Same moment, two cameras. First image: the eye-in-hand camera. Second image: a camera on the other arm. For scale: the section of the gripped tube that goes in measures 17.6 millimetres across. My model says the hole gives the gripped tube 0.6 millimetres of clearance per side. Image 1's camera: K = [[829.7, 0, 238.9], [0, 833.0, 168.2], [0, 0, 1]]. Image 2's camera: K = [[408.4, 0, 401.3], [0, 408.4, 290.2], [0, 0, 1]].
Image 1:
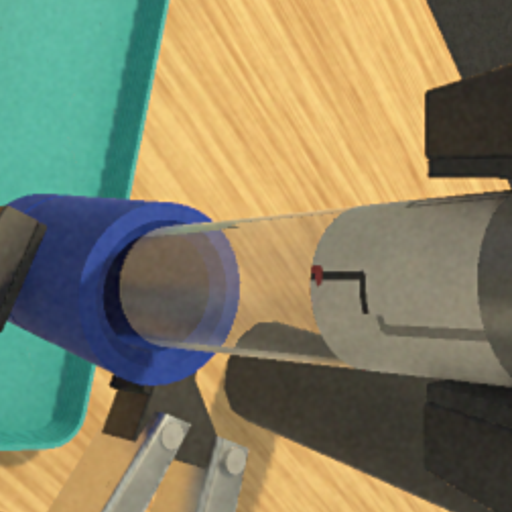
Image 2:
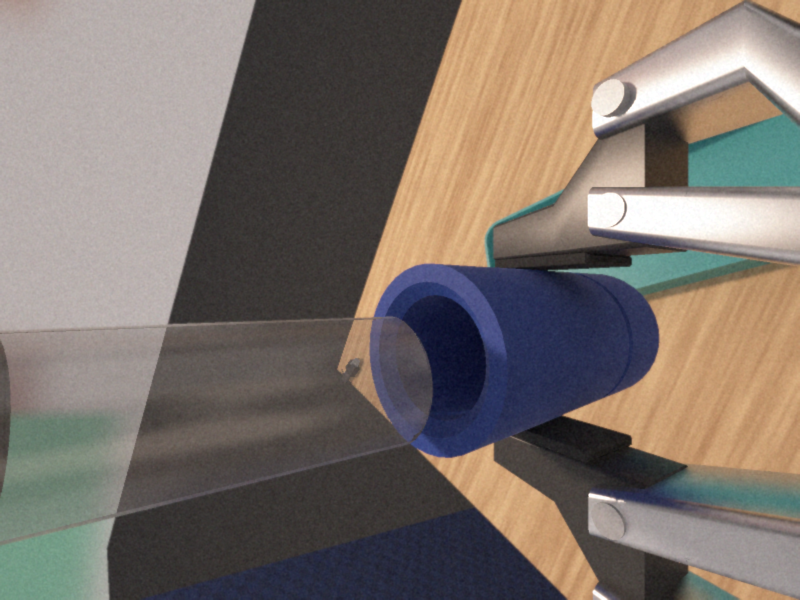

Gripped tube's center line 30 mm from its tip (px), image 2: (146,413)
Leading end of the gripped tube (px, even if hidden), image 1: (169,286)
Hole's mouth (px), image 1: (164,293)
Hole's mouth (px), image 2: (426,358)
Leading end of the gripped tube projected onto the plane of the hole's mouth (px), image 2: (422,374)
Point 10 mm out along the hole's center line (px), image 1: (196,302)
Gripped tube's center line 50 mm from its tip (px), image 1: (432,286)

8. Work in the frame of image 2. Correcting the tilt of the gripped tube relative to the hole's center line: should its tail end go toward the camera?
Yes

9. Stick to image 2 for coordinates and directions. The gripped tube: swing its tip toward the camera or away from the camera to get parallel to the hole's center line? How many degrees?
Away, 7.0°
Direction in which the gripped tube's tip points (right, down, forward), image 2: [0.83, 0.01, 0.56]

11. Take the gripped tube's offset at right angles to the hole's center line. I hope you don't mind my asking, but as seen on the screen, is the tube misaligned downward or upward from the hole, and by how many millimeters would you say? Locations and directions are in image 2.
Downward, 2.1 mm
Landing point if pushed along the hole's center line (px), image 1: (153,282)
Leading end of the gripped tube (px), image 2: (397,378)
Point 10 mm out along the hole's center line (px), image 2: (372,366)

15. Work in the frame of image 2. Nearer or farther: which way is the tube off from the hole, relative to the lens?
Farther

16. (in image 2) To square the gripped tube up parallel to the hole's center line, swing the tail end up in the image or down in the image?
Down

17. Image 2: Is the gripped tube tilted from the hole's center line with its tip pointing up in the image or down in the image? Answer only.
Down

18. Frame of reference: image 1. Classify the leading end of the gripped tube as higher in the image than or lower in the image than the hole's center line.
Higher

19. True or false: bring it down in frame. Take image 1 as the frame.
True

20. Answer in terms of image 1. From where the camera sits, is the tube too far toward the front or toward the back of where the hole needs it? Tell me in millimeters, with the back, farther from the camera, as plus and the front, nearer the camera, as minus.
-2.2 mm
